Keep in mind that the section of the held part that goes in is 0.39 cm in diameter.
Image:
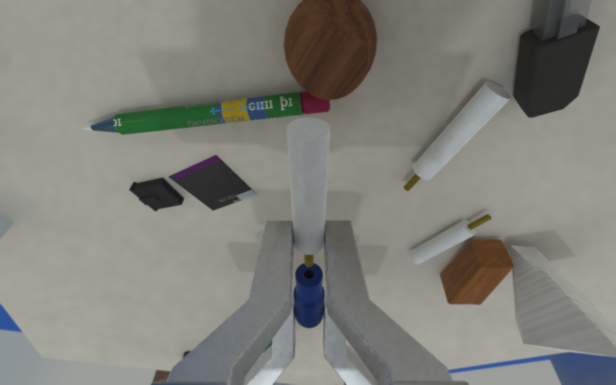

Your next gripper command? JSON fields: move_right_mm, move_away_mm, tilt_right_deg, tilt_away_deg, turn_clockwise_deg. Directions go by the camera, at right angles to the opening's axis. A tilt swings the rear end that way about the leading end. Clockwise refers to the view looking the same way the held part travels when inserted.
{"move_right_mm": 0.0, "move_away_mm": 0.0, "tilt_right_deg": 0, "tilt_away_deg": 0, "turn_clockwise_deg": 0}
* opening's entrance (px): [309, 274]
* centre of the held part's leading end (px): [308, 263]
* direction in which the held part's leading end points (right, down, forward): [0.00, 0.72, 0.69]
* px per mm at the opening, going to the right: 2.3
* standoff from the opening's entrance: 8.8 mm
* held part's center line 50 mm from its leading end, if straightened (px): [308, 170]
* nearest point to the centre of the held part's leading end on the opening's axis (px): [308, 263]
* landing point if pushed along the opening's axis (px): [309, 274]
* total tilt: 0 degrees
